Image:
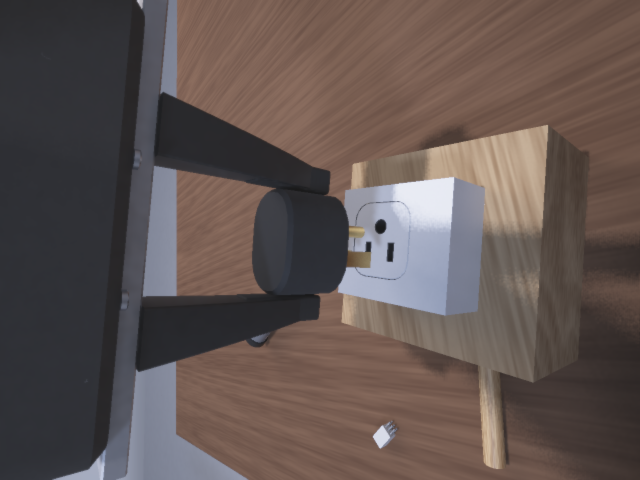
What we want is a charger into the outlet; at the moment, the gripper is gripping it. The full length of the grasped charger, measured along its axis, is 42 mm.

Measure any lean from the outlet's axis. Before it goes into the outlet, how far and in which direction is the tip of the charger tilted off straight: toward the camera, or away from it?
7° toward the camera
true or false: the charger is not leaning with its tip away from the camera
true
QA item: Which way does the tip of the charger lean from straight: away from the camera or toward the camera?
The tip leans 7° toward the camera.
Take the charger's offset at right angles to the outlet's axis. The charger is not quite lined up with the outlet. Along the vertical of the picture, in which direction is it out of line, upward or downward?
Downward
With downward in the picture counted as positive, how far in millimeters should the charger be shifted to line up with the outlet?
-3.6 mm
